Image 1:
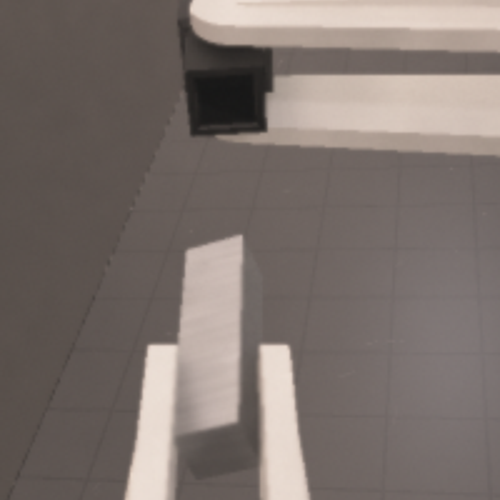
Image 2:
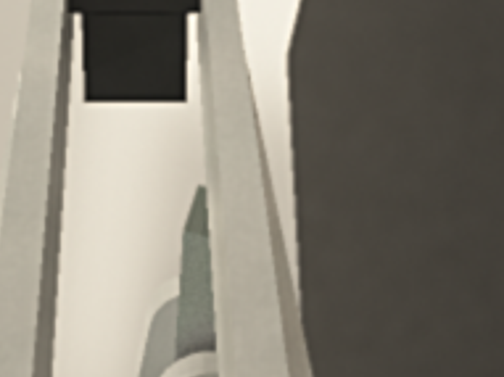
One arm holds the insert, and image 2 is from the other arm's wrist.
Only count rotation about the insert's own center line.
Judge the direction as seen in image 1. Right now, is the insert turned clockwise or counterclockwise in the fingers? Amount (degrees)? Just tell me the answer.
Counterclockwise, 21°

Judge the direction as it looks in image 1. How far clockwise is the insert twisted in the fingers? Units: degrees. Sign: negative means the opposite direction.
-21
